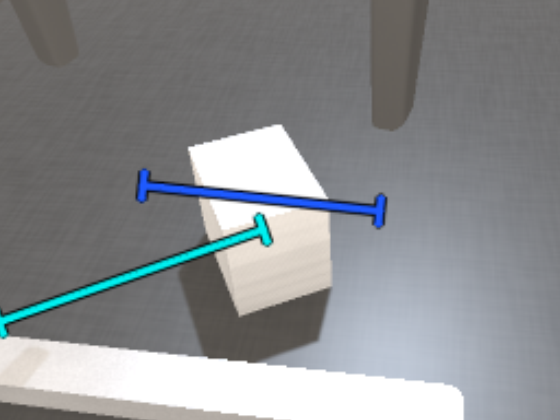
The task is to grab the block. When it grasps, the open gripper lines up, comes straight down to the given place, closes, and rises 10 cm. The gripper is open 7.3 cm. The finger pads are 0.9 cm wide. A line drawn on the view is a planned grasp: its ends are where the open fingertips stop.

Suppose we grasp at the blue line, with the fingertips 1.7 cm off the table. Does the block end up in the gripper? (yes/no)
yes
